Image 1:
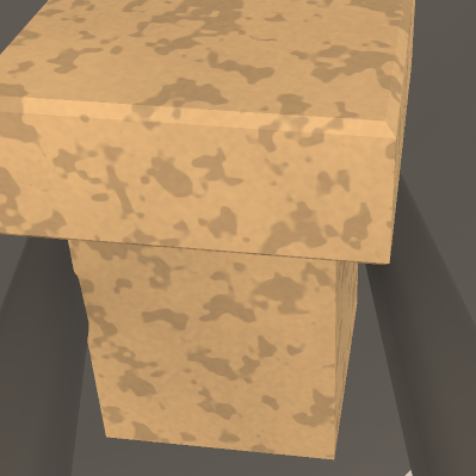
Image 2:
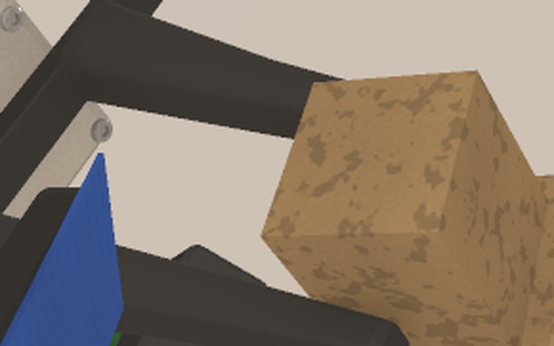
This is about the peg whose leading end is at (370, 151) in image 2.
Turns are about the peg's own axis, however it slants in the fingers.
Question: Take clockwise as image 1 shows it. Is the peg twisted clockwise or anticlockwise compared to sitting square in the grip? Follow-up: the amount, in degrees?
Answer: clockwise, 14 degrees

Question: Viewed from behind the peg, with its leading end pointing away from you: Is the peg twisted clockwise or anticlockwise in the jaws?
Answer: clockwise
